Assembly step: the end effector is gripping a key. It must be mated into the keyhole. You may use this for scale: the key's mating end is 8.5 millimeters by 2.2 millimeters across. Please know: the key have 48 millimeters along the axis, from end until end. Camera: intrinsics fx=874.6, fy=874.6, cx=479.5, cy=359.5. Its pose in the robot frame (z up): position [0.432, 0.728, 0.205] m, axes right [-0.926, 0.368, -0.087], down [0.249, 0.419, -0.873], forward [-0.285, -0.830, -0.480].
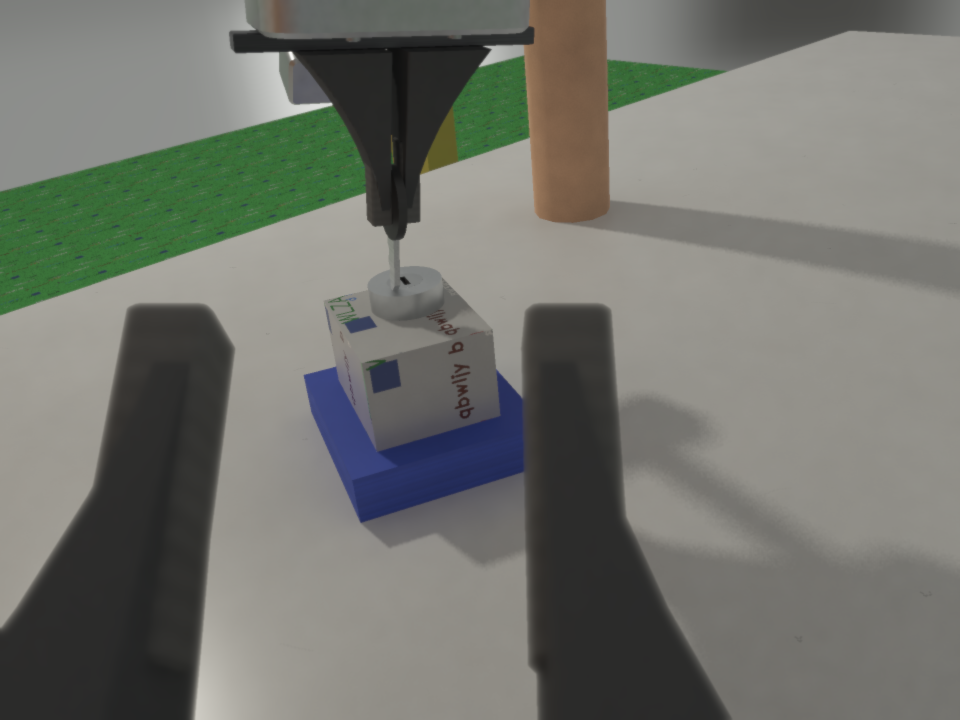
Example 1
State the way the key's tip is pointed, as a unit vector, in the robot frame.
[0.11, 0.00, -0.99]
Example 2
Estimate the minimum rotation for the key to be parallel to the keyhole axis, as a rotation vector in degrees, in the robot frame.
[0, 6, 0]
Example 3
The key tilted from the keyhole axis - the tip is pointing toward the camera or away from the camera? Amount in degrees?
Toward, 1°
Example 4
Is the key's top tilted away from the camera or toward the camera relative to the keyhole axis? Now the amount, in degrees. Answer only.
Away, 1°
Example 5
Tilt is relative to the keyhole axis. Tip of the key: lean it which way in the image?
Right
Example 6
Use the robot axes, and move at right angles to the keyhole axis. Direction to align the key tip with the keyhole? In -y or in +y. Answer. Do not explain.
-y
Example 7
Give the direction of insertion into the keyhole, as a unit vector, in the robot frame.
[0.00, 0.00, -1.00]
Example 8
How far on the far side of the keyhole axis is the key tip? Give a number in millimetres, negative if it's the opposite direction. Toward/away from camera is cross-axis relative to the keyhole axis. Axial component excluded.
-7
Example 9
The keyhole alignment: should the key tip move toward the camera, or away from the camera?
Away
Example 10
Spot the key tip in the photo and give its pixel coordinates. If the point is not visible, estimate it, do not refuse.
(394, 289)
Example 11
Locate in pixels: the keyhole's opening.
(404, 280)
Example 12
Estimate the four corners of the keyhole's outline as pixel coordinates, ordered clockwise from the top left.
(398, 277), (404, 276), (411, 283), (404, 285)
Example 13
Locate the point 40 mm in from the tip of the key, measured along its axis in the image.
(391, 187)
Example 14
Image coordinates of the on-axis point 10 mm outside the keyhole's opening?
(401, 257)
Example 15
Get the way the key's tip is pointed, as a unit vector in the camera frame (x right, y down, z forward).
[-0.02, 0.89, 0.45]
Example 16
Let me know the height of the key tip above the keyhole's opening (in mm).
0 mm
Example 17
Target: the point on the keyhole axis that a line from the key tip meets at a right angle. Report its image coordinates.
(404, 280)
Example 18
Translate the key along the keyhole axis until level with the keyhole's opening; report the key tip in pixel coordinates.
(394, 289)
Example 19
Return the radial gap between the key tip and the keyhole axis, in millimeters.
9 mm
